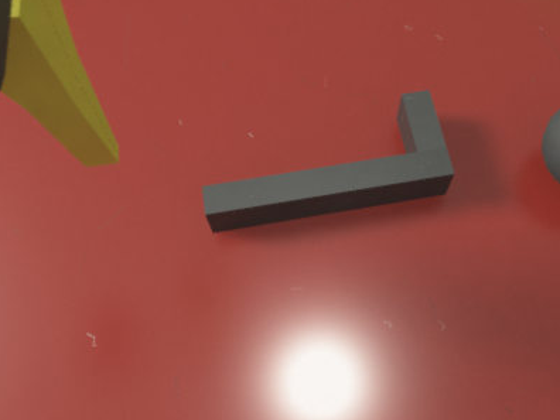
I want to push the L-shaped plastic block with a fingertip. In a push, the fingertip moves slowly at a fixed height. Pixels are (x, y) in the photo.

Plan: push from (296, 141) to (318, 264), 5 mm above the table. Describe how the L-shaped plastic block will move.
It slides, and turns counterclockwise by about 40° (seen from above).
